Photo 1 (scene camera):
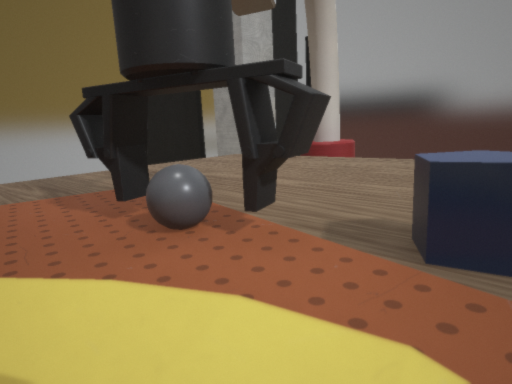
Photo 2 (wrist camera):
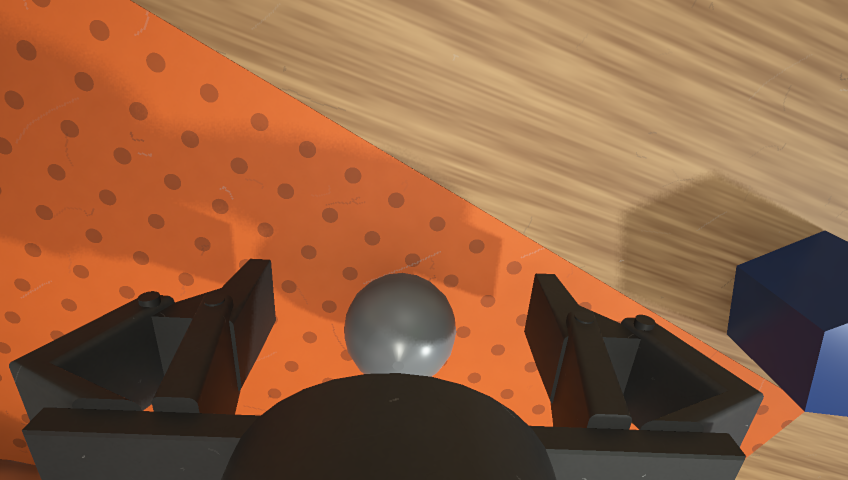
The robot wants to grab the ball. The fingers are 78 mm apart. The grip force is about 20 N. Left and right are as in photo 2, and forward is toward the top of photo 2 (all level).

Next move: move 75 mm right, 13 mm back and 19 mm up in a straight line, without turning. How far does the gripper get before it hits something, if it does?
About 24 mm
